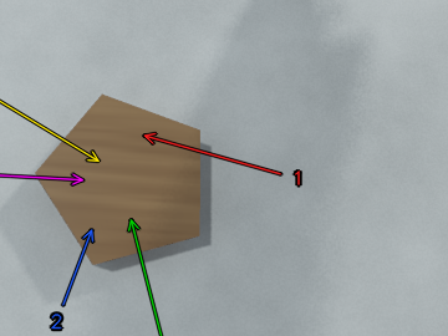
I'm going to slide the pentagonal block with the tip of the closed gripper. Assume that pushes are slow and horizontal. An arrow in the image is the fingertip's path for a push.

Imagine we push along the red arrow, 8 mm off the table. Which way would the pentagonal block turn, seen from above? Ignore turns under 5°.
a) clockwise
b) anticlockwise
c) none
b
